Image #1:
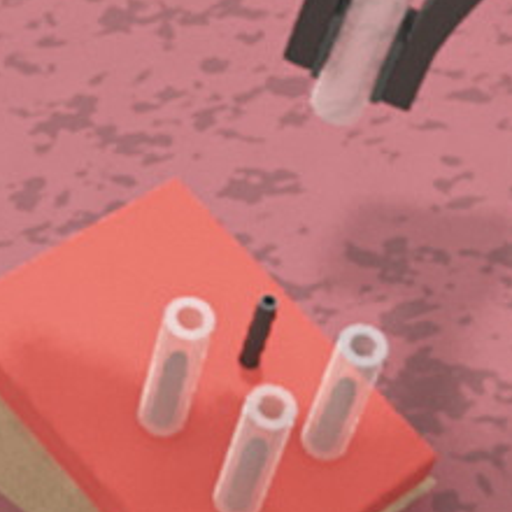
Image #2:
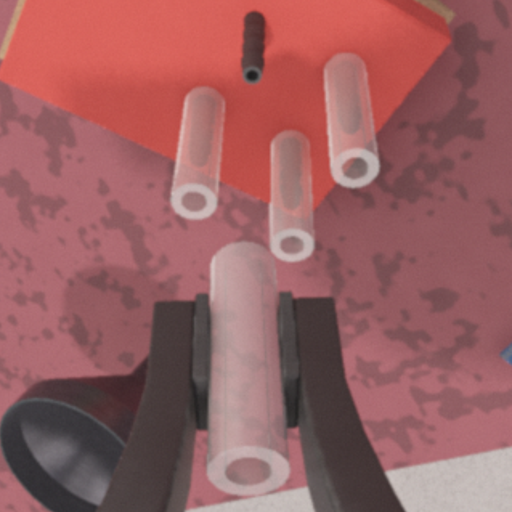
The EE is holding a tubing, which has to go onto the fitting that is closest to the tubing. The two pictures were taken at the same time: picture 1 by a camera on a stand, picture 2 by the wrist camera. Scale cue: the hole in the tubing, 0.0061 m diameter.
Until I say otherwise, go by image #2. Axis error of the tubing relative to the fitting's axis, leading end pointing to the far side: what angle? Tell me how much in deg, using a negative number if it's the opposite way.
3.8
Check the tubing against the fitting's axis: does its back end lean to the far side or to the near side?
Near side
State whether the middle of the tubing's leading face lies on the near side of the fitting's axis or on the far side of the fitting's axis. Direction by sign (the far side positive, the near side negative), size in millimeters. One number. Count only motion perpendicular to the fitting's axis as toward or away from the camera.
-3.9
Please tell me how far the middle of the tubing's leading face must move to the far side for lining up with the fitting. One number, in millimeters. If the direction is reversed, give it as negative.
3.9
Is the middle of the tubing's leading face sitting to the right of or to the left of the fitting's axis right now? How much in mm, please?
Left, 0.2 mm
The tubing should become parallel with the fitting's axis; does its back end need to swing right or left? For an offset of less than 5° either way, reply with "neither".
neither
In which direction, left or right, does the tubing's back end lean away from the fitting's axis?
Right
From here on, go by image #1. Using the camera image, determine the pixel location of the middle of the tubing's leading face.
(336, 106)
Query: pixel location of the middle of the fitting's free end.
(269, 300)
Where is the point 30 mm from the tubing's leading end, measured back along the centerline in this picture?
(379, 4)
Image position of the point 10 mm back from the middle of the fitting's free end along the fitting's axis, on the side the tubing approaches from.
(277, 275)
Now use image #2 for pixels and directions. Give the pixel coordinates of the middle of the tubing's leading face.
(243, 266)
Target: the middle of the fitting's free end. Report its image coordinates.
(252, 75)
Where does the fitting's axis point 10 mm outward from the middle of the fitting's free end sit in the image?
(251, 100)
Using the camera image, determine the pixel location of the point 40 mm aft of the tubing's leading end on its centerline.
(248, 466)
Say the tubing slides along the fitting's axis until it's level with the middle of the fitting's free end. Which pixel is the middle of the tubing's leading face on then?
(252, 59)
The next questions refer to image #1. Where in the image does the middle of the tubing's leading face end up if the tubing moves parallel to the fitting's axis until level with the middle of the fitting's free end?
(274, 287)
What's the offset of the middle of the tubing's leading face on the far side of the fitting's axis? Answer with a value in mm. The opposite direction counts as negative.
3.9
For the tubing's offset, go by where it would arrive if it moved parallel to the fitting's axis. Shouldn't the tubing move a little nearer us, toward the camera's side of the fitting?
Yes
